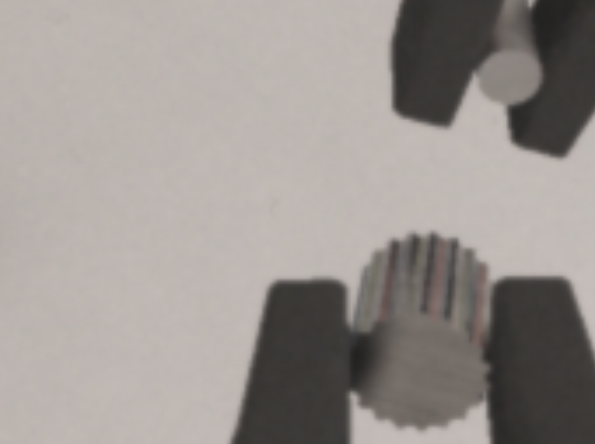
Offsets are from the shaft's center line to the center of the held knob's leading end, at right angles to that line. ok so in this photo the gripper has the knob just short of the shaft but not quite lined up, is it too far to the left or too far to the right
too far to the left
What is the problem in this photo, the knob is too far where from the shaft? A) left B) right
A
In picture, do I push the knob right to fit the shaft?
Yes
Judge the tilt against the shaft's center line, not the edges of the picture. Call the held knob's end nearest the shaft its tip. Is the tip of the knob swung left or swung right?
It's swung right.
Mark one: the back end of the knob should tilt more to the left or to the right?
right
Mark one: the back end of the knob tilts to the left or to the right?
left
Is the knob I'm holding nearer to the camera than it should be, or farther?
It's farther than it should be.
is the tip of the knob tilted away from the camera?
yes
